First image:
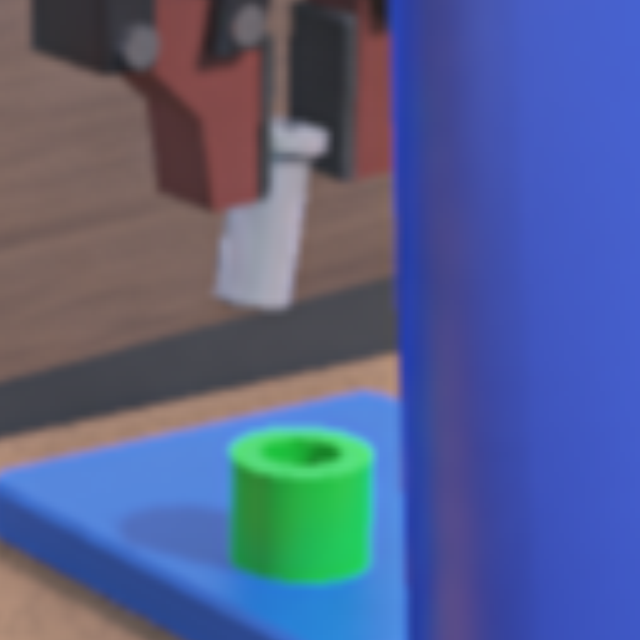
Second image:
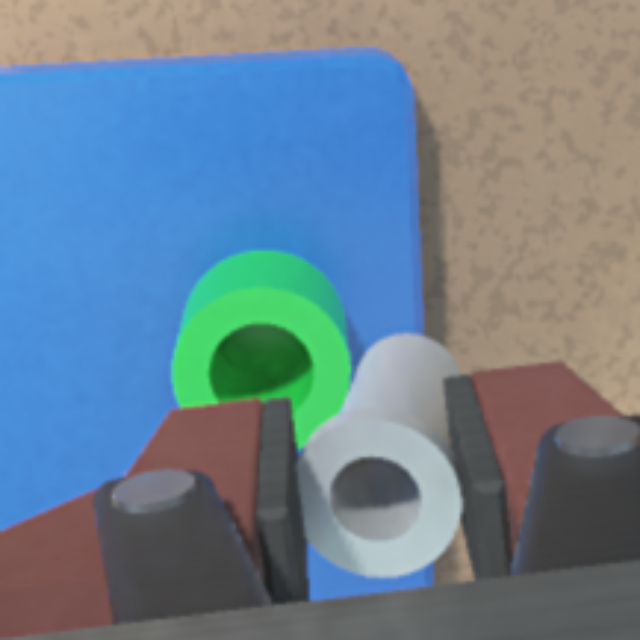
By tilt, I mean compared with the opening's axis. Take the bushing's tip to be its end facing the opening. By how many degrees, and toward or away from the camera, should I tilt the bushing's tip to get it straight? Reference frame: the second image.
1.6 degrees, away from the camera.
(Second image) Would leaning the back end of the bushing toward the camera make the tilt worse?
No
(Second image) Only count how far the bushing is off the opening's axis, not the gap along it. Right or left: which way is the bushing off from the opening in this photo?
It's off to the right.
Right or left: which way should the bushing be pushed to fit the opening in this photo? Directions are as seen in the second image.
It should be pushed to the left.
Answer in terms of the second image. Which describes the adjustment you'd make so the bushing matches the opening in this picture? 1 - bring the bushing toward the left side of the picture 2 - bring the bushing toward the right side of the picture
1
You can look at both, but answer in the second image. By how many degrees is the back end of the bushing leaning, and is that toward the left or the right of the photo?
10.6°, toward the left.
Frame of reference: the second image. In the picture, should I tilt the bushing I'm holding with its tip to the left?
Yes
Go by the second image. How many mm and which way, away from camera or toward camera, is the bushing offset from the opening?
6.5 mm toward the camera.
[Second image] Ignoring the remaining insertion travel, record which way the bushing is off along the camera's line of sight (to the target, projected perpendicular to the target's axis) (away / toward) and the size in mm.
Toward, 6.5 mm
